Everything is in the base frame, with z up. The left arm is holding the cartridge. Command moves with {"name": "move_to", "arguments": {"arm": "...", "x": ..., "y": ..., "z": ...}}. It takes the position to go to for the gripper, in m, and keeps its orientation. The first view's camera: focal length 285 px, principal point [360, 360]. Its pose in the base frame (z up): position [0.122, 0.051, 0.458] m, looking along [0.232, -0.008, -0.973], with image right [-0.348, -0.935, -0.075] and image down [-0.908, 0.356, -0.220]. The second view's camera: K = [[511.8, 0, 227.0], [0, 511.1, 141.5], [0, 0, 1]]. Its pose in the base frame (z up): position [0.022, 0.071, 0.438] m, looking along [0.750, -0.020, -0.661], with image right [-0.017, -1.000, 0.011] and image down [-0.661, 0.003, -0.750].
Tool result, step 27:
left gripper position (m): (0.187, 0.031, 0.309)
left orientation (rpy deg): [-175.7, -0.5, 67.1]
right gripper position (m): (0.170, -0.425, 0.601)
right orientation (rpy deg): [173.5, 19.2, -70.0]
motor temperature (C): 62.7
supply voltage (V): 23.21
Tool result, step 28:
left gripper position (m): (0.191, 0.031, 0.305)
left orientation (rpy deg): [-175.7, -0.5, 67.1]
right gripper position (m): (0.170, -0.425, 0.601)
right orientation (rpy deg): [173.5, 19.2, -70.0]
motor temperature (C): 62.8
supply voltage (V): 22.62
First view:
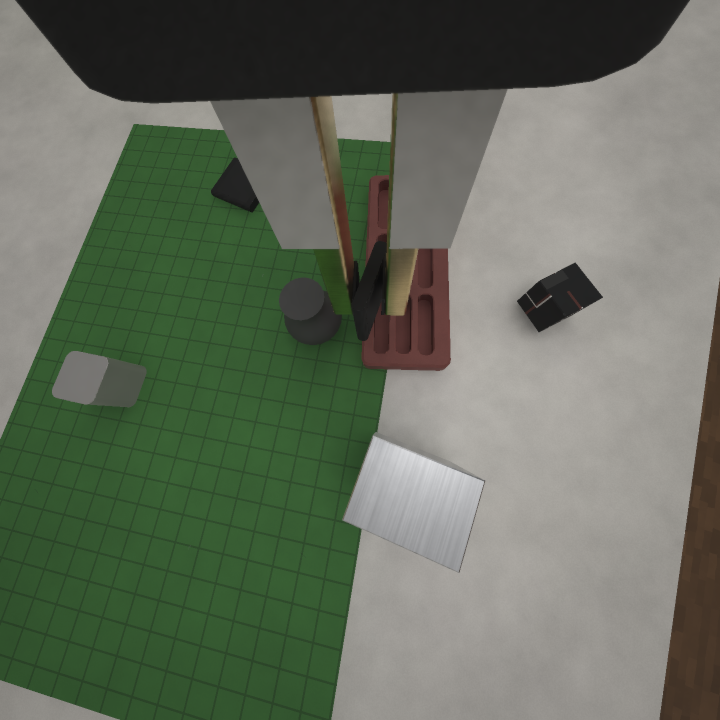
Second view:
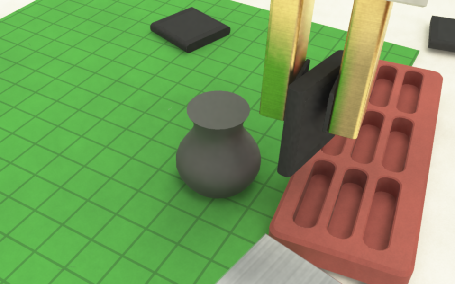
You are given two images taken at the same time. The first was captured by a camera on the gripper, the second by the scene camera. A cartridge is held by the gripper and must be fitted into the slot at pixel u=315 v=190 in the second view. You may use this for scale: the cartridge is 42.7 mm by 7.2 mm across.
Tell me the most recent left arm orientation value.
[-175.7, -0.5, 67.1]
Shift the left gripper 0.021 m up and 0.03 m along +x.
{"name": "move_to", "arguments": {"arm": "left", "x": 0.221, "y": 0.031, "z": 0.326}}
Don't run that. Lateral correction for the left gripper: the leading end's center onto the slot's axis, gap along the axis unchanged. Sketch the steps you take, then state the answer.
Now at (0.191, 0.031, 0.305)
Move by (-0.001, -0.006, 0.000)
x: 0.191 - 0.001 = 0.190
y: 0.031 - 0.006 = 0.025
z: 0.305 + 0.000 = 0.305
So: {"name": "move_to", "arguments": {"arm": "left", "x": 0.190, "y": 0.025, "z": 0.305}}
